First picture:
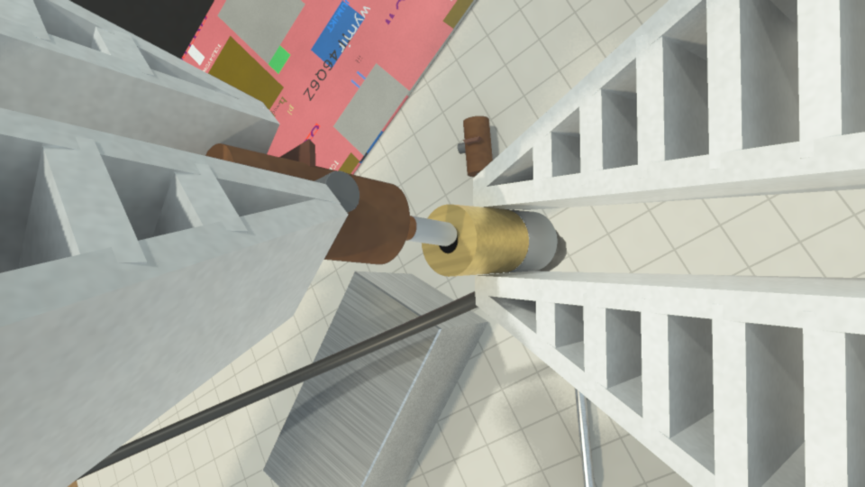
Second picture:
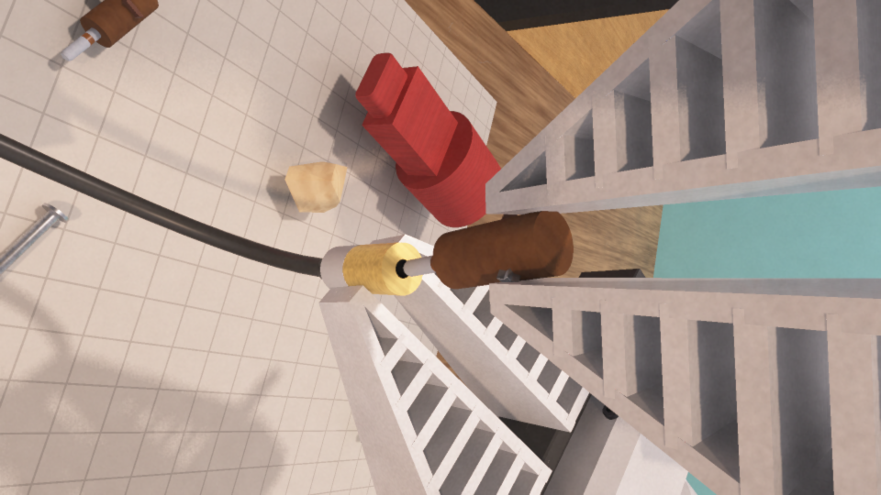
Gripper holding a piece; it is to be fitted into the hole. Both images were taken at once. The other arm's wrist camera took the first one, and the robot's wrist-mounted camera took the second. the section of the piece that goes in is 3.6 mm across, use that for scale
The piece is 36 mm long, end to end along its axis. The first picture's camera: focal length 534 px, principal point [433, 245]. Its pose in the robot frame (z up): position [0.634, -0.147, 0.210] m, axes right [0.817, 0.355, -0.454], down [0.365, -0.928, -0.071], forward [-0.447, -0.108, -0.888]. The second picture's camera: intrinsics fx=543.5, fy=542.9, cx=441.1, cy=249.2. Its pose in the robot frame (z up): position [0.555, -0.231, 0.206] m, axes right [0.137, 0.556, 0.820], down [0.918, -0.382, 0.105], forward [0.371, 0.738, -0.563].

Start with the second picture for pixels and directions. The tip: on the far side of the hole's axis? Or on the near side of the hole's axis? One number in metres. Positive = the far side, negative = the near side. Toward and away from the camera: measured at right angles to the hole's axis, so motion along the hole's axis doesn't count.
0.0011
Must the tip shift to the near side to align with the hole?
Yes
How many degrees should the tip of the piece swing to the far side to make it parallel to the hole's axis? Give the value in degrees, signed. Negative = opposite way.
1.5
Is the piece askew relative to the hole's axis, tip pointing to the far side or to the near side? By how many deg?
Near side, 1.5 degrees
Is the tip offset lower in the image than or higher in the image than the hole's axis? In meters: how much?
0.0000 m
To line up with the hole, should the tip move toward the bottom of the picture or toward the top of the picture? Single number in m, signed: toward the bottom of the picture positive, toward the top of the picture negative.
0.0000
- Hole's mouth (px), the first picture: [447, 240]
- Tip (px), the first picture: [450, 234]
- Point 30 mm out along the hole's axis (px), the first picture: [273, 238]
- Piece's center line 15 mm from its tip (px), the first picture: [372, 222]
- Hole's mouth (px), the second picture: [403, 268]
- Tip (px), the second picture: [408, 268]
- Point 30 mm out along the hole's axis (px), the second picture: [516, 268]
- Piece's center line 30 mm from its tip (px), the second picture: [523, 247]
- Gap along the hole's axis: 0.0003 m
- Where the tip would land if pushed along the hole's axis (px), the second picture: [407, 268]
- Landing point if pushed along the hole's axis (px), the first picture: [451, 234]
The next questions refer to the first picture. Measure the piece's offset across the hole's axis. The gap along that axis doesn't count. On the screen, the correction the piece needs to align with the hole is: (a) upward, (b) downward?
(b) downward
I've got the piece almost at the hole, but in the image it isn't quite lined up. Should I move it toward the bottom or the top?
bottom
